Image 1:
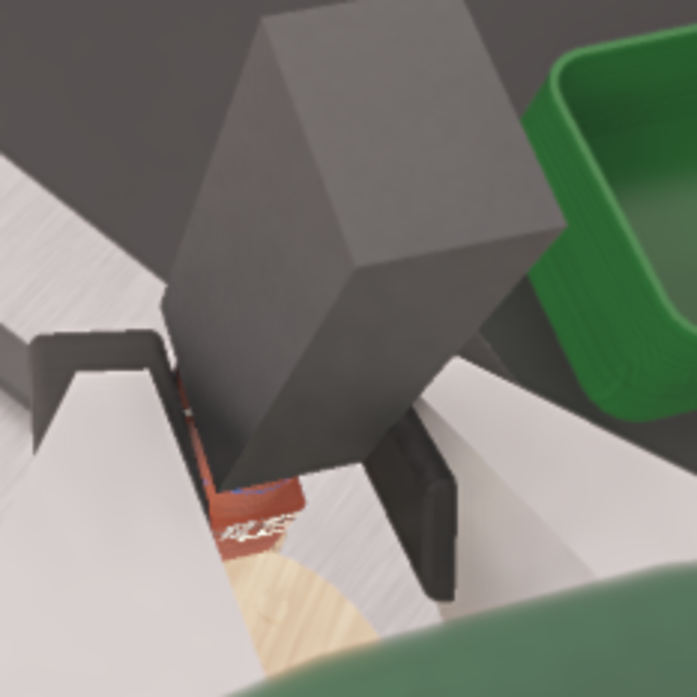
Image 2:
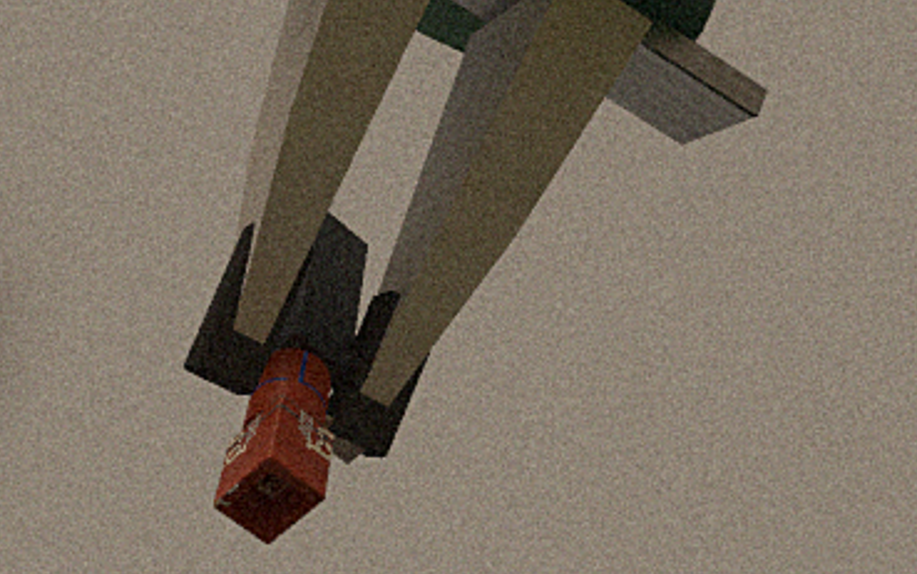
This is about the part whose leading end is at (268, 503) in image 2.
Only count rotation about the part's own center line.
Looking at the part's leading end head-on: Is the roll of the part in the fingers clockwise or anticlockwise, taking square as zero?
clockwise

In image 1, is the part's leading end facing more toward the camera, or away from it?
away

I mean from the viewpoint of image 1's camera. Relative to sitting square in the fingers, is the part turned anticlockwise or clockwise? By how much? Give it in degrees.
anticlockwise, 11 degrees

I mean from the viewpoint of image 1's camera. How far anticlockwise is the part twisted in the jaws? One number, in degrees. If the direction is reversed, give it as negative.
11
